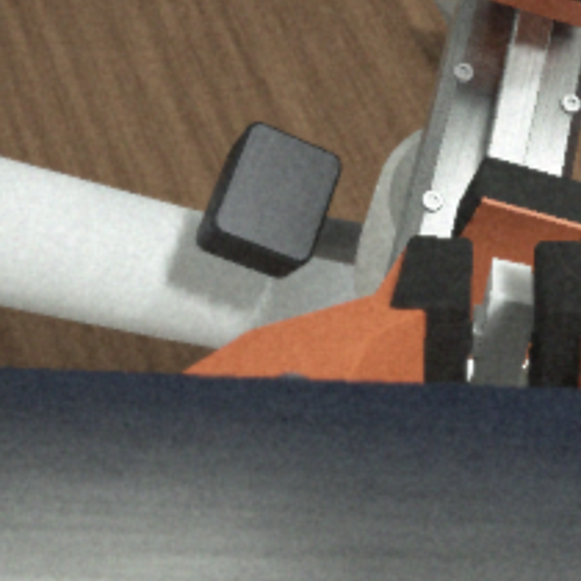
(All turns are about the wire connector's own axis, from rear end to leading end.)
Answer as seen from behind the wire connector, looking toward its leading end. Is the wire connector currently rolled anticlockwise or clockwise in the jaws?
Clockwise
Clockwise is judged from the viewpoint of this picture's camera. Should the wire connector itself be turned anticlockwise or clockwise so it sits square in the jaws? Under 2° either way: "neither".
Anticlockwise
